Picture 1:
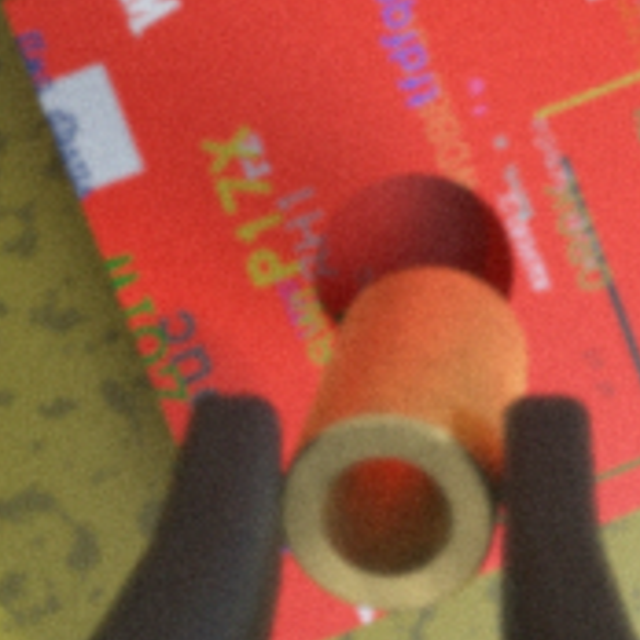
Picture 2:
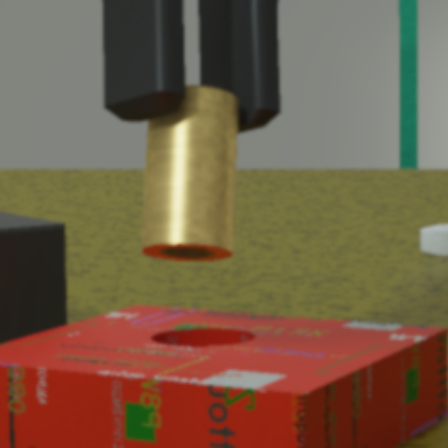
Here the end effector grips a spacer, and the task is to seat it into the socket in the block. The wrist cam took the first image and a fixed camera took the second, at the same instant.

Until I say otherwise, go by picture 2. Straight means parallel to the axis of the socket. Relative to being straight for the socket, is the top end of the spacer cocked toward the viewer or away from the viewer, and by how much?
Away from the viewer, 19°
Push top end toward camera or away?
toward
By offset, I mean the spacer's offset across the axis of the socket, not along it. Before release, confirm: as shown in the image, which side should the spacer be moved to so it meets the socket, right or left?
Right
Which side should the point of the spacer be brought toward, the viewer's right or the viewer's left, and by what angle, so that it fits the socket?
The viewer's right, 3°
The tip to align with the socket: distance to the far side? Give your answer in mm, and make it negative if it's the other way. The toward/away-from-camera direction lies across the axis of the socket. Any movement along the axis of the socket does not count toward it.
-3.2
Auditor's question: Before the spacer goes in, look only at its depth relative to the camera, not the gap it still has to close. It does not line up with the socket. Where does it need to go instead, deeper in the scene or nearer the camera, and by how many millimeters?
Nearer the camera, 3.2 mm
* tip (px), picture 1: [431, 356]
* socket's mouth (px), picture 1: [414, 273]
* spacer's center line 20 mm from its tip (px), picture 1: [394, 487]
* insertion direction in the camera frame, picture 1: [-0.19, -0.07, 0.98]
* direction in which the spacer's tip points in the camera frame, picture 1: [0.07, -0.28, 0.96]
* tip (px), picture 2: [187, 252]
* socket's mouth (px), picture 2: [203, 337]
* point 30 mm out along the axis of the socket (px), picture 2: [200, 132]
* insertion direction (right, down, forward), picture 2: [0.01, 1.00, 0.09]
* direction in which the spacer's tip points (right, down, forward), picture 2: [-0.03, 0.97, -0.24]
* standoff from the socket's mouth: 12.1 mm
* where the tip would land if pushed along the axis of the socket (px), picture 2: [188, 333]
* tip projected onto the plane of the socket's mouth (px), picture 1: [409, 323]
